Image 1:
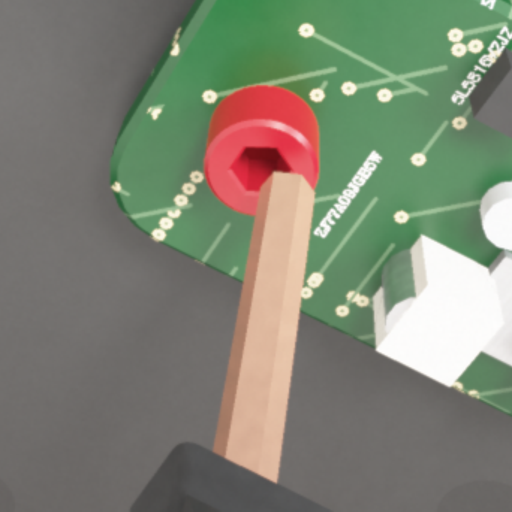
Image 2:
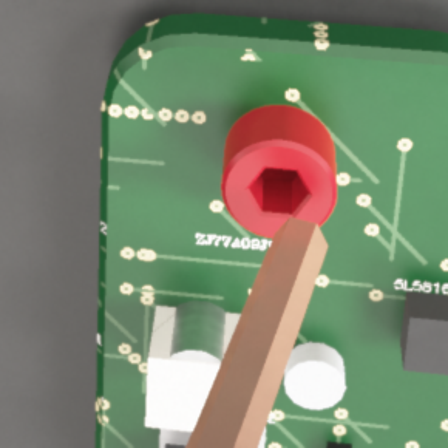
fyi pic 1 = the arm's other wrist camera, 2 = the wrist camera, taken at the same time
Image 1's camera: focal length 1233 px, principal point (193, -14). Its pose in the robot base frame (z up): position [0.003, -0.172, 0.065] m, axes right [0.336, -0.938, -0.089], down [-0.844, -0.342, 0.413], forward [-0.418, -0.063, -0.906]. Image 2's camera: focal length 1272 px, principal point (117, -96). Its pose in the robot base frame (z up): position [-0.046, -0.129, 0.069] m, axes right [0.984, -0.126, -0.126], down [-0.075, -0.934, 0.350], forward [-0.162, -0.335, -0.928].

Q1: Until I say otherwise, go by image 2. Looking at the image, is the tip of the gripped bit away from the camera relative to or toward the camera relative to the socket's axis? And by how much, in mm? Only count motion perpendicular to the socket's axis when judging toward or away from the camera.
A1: away, 1.7 mm

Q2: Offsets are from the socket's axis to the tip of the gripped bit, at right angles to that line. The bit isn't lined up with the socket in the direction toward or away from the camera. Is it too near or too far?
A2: Too far

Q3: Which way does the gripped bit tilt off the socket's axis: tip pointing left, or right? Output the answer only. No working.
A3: right

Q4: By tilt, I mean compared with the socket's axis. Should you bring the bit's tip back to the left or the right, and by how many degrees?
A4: The left, 13°
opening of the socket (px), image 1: (260, 171)
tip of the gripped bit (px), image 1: (288, 187)
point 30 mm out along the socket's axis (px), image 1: (241, 435)
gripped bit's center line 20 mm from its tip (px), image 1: (255, 397)
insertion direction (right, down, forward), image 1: [0.09, -0.41, 0.91]
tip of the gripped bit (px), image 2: (301, 237)
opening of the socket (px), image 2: (278, 192)
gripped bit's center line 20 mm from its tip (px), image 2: (236, 407)
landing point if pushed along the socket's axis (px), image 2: (301, 210)
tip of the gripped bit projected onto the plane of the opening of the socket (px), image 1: (288, 162)
